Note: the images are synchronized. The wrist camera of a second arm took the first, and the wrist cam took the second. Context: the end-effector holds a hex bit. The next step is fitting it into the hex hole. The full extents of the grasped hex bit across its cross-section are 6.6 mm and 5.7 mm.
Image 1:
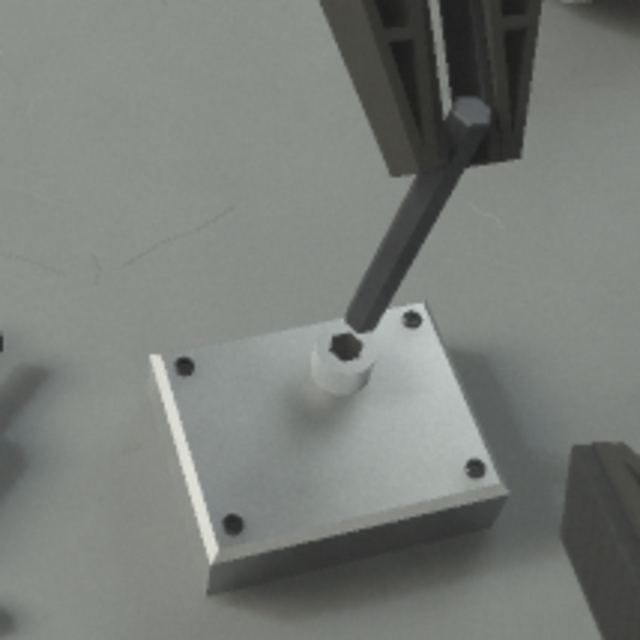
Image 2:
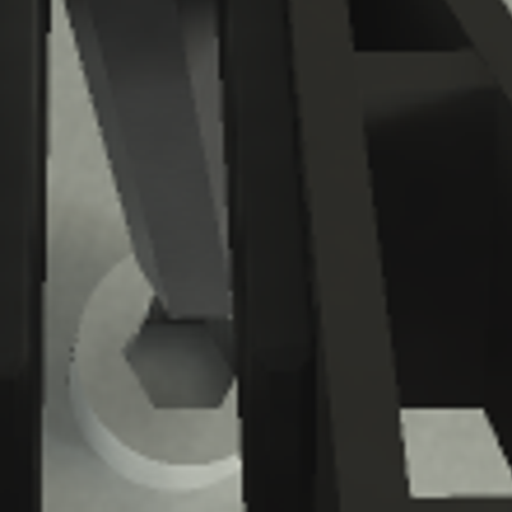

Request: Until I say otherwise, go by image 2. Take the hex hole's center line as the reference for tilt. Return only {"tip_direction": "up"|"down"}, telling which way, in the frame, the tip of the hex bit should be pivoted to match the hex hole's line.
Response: {"tip_direction": "up"}
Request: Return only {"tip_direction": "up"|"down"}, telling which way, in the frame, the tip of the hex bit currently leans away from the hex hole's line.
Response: {"tip_direction": "down"}
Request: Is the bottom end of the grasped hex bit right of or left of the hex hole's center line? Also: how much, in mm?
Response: left, 0.1 mm
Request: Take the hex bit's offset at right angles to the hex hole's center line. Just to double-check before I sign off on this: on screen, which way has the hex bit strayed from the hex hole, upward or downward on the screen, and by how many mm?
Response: Upward, 2.1 mm
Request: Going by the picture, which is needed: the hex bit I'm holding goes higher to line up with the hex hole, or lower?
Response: lower
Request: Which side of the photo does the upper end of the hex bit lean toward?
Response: The left.
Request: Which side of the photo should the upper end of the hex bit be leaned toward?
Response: The right.
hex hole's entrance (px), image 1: (346,346)
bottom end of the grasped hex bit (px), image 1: (360,320)
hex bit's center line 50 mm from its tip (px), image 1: (456,141)
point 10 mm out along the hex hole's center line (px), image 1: (354,317)
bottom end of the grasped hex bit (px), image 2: (201,262)
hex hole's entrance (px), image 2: (186,351)
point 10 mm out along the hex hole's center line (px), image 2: (201,312)
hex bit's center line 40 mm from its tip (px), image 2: (146,5)
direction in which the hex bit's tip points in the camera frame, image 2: [0.06, 0.49, 0.87]
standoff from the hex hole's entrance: 12.0 mm
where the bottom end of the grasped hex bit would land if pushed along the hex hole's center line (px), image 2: (183,312)
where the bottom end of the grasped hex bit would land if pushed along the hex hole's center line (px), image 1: (350,355)
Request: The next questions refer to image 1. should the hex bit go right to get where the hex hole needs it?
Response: no
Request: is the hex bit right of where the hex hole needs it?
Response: yes
